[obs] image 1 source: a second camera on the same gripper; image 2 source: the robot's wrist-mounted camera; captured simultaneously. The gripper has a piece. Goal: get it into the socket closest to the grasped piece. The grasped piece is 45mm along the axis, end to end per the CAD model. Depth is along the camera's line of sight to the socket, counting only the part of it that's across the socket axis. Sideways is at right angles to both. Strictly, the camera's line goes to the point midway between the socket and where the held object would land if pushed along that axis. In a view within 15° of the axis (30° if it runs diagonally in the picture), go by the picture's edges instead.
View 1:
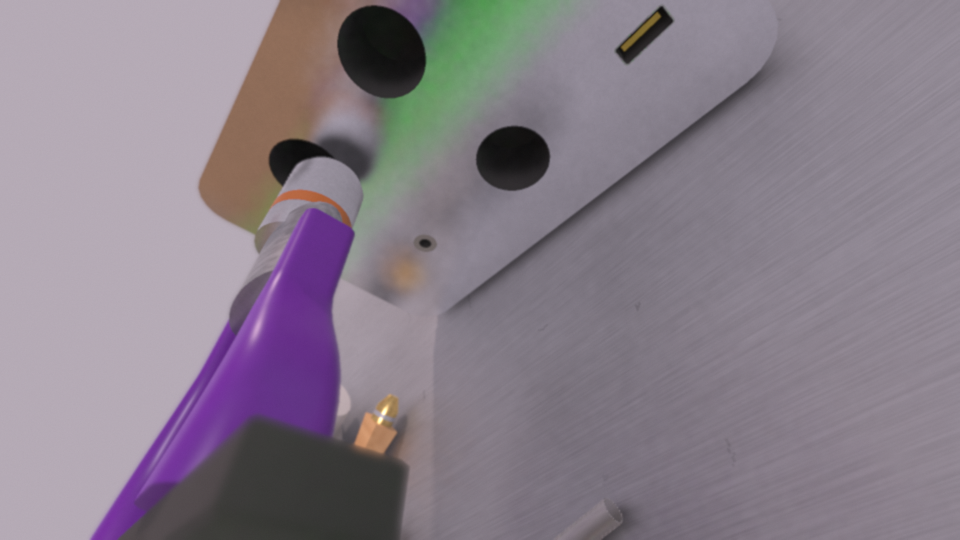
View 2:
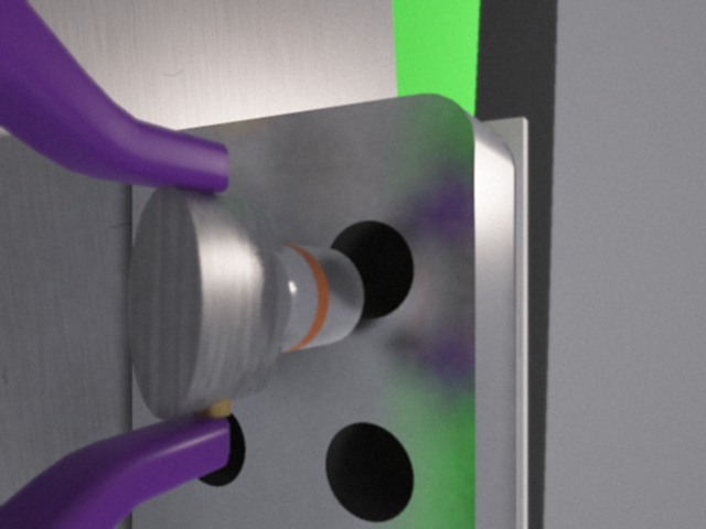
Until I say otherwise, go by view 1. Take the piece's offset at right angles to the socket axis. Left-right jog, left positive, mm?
7.3 mm
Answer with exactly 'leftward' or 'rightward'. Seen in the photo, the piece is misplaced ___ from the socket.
rightward
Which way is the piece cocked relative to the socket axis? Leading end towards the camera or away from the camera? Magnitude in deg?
1° towards
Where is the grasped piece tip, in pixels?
[330, 184]
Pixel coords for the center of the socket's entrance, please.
[305, 171]
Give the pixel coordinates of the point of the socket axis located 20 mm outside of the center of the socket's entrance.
[282, 214]
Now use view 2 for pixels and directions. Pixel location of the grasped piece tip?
[326, 295]
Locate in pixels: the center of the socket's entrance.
[368, 269]
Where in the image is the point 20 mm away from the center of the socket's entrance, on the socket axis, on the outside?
[319, 270]
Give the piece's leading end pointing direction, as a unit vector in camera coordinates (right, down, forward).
[0.47, 0.02, 0.88]
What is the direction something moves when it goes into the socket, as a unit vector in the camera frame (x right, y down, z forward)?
[0.47, 0.00, 0.88]
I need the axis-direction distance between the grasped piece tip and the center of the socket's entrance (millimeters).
5.8
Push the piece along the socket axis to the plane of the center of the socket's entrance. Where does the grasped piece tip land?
[339, 294]
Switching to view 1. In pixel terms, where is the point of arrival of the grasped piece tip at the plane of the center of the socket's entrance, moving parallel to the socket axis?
[335, 172]
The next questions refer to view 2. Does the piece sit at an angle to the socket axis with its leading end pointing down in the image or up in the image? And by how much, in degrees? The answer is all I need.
1° down
